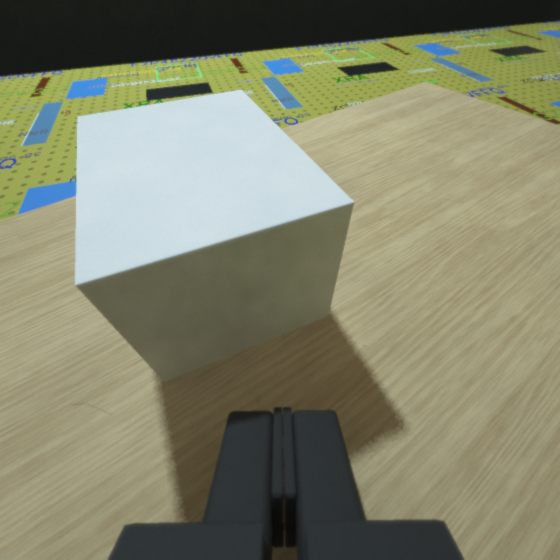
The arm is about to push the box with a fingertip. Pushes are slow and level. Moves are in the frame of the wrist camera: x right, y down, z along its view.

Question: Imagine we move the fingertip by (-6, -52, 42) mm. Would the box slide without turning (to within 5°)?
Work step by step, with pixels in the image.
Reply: The push goes from (282, 427) to (268, 260).
In the image, it goes mostly up.
The center of mass is at (207, 219). Projected to the push's height, it's at (214, 247).
The push's line passes right of the center of mass.
Pushing up, right of the center of mass, turns it counterclockwise.
Answer: No
